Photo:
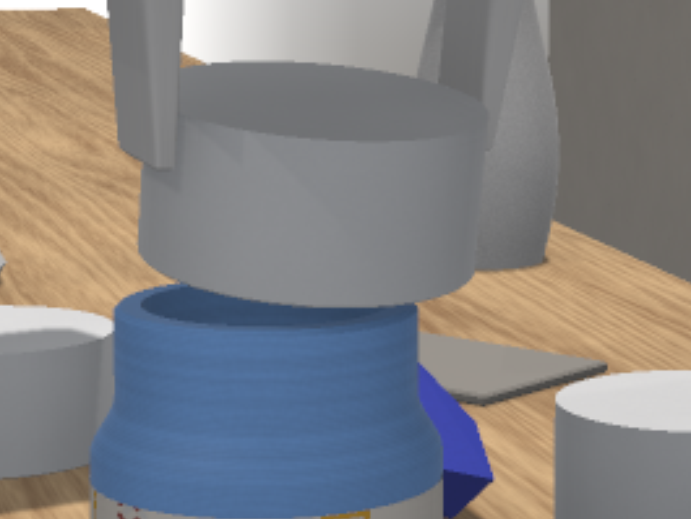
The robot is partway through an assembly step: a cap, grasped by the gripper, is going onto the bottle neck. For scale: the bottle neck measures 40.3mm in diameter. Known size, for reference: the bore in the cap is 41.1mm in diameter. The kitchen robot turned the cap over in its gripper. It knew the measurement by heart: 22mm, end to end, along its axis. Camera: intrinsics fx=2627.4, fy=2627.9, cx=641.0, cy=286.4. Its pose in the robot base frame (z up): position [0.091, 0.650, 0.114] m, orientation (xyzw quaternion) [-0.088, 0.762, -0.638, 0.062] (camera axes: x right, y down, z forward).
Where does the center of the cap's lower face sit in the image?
(307, 257)
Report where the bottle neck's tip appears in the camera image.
(266, 302)
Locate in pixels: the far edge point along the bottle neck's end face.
(267, 277)
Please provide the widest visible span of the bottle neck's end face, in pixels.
292
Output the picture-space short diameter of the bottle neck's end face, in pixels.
53
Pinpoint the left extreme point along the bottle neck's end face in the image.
(119, 303)
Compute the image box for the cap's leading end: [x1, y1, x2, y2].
[137, 212, 473, 308]
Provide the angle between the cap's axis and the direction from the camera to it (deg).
73.8
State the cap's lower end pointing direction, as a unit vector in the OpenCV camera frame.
[-0.11, 0.95, 0.28]
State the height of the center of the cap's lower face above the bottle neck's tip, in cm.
0.55
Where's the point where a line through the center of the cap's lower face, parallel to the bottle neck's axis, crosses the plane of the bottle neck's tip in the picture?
(307, 298)
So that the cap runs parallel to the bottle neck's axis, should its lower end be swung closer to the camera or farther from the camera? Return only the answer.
closer
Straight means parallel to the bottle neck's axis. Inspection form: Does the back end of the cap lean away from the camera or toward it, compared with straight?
The back end leans 6.7° toward the camera.
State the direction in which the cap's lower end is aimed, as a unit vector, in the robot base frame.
[0.11, -0.08, -0.99]
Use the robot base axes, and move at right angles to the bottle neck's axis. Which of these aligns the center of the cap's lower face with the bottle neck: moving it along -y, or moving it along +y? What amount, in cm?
0.44 cm +y
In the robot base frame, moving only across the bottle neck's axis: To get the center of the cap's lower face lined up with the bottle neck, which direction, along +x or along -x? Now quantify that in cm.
0.42 cm +x
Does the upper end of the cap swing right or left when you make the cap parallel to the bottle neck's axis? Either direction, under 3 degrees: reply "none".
left
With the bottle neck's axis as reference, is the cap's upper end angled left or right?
right
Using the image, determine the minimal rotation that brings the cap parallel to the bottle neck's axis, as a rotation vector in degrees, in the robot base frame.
[5, 6, 0]
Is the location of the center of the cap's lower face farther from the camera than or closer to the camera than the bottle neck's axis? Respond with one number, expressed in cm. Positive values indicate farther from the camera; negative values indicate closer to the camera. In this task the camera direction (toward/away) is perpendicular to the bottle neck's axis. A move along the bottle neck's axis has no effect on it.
0.27
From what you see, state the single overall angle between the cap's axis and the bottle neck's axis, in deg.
7.9
